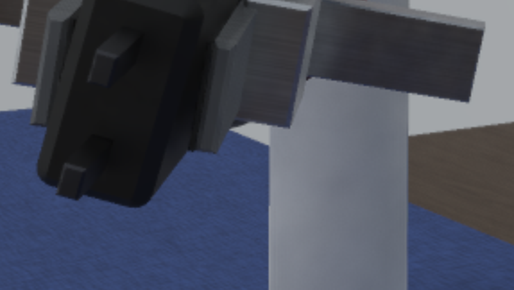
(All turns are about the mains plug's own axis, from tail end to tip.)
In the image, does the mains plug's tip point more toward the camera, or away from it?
toward

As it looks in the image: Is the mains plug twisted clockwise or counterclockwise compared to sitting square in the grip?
clockwise

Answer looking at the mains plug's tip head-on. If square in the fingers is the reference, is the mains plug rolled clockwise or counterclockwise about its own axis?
clockwise

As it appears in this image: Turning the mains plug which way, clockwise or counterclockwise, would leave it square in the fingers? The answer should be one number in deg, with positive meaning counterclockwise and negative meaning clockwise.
6
